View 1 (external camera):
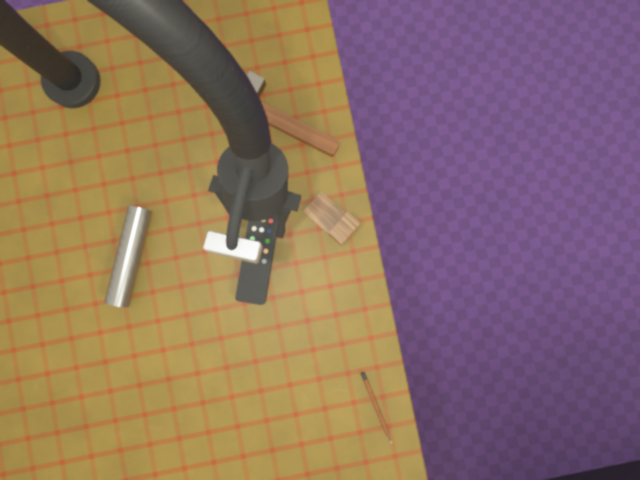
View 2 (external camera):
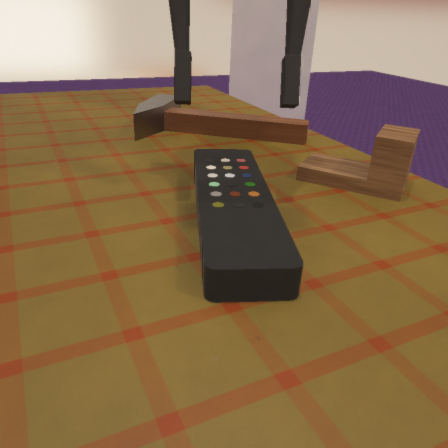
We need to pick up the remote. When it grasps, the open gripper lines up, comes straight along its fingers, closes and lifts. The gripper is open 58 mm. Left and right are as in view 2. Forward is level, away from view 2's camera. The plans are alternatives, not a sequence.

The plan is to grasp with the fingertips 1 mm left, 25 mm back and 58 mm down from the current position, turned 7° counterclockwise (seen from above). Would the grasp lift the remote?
Yes

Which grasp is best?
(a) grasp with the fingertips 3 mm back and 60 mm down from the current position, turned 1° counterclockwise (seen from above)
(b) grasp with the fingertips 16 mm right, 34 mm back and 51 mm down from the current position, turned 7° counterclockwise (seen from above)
(a)

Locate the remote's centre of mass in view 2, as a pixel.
(233, 204)
